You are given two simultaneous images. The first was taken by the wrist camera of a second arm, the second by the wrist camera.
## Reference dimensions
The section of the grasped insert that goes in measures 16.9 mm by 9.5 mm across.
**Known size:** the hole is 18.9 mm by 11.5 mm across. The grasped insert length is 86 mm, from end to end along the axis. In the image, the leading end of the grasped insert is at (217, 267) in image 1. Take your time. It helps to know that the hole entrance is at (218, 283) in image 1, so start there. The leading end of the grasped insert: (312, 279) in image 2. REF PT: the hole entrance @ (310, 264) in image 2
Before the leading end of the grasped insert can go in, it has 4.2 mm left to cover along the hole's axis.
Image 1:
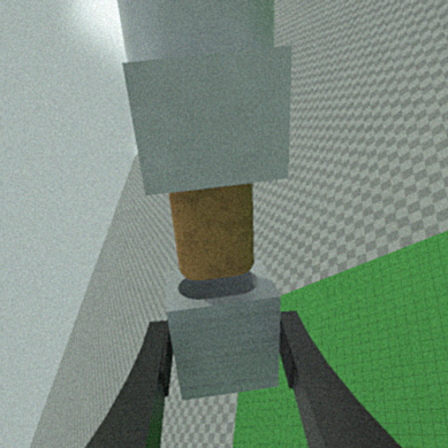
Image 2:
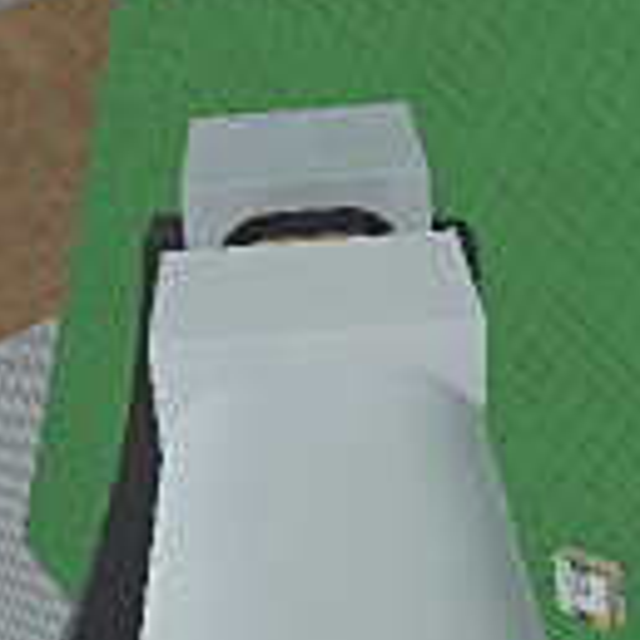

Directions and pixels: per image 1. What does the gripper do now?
It's lined up and straight, so guide it straight in.
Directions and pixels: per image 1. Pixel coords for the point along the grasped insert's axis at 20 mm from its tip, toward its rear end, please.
(209, 180)
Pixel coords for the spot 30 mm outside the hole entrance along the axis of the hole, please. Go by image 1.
(207, 150)
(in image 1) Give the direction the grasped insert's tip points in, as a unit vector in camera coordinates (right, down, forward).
[0.09, 0.86, 0.51]
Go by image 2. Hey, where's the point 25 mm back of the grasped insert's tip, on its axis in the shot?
(320, 385)
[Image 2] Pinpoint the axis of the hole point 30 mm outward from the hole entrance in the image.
(320, 389)
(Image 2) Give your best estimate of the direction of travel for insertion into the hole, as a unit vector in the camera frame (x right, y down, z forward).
[-0.03, -0.47, 0.88]
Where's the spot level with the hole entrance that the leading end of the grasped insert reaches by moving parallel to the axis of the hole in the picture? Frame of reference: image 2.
(310, 264)
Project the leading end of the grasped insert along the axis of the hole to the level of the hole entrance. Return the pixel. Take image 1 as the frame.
(218, 283)
